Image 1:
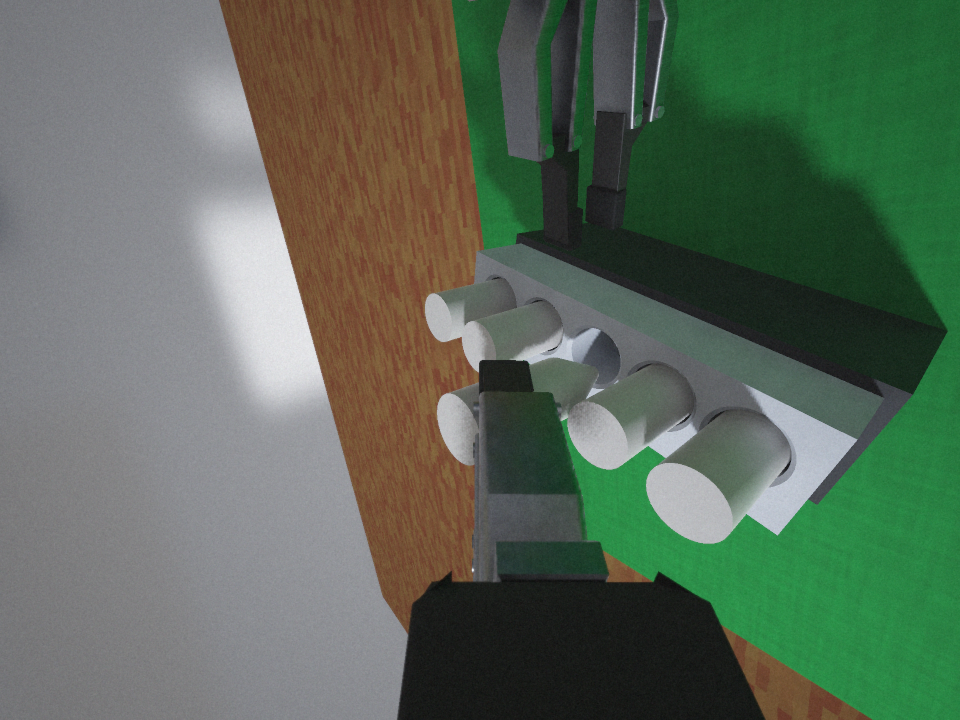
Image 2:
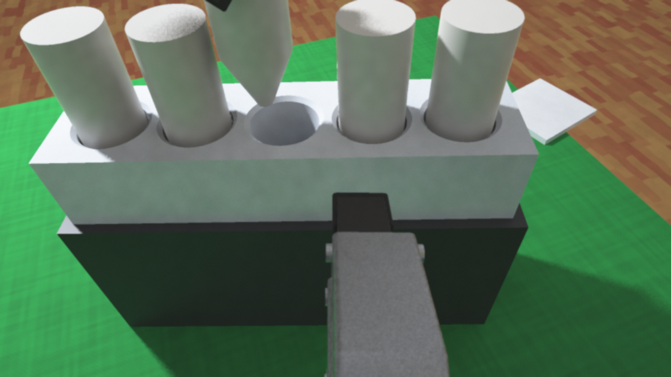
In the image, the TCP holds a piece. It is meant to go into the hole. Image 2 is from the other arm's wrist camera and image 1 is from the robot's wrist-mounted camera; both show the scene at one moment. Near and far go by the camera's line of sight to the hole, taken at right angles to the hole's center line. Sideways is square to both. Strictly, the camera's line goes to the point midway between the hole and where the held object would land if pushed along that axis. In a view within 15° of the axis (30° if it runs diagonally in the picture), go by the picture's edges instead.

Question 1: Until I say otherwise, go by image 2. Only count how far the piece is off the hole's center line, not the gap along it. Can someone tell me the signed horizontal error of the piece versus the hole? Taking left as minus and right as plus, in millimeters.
-6.7 mm
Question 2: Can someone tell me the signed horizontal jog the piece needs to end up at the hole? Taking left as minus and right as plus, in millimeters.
+6.7 mm
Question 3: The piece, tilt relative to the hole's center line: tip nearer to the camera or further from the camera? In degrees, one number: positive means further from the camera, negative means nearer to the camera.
+3
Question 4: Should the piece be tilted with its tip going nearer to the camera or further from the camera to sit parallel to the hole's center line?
nearer
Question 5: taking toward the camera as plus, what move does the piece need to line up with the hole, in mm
+3.8 mm
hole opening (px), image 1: (592, 357)
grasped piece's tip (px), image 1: (592, 372)
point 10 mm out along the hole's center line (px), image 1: (579, 363)
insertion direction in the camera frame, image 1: [0.78, -0.29, 0.55]
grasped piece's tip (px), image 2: (265, 101)
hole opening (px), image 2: (283, 119)
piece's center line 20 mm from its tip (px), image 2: (258, 61)
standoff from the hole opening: 7.8 mm
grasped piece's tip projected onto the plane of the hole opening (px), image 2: (267, 115)
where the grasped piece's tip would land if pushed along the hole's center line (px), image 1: (602, 368)
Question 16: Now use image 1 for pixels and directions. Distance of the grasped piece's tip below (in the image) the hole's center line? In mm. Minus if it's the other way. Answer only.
+7.1
